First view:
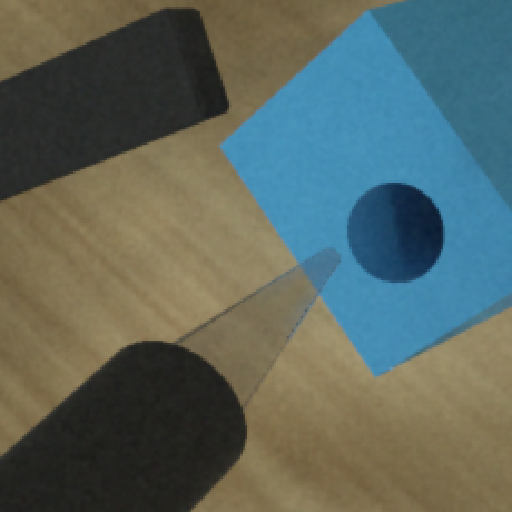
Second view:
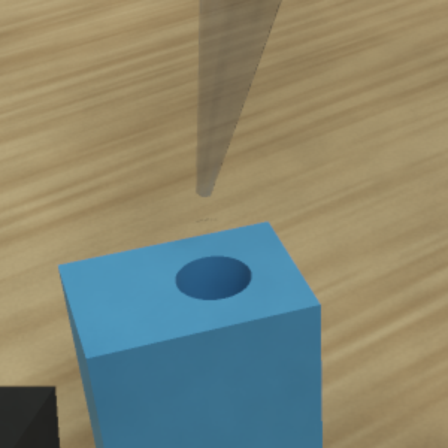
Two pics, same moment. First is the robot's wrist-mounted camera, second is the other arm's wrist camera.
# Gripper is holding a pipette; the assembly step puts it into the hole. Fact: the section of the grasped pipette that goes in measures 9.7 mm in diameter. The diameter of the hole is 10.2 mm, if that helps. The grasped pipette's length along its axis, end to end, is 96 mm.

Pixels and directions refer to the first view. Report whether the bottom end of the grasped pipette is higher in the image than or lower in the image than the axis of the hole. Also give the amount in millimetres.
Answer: Higher, 0.3 mm

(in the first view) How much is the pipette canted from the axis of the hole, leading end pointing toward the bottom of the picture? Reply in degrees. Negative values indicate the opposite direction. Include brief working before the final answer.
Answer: Leading end at [330, 256]
30 mm back along its center line: [164, 419]
If it were straight, that would be at [130, 339]
The difference has a component of 86.7 px toward the bottom of the picture
At about 12.1 px/mm, that's 86.7 / 12.1 = 7.2 mm
Its back end leans asin(7.2 / 30) = 14° that way, so its leading end points toward the top of the picture
Answer: -14
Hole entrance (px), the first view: [394, 233]
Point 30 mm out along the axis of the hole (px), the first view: [215, 307]
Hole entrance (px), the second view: [213, 277]
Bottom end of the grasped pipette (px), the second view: [203, 192]
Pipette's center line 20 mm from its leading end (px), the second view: [231, 40]
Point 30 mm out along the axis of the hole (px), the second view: [193, 60]
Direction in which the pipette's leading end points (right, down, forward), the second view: [-0.21, 0.76, 0.62]
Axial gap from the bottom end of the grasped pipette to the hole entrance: 12.4 mm
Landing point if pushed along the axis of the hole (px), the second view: [211, 274]
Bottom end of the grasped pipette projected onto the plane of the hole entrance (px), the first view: [399, 228]
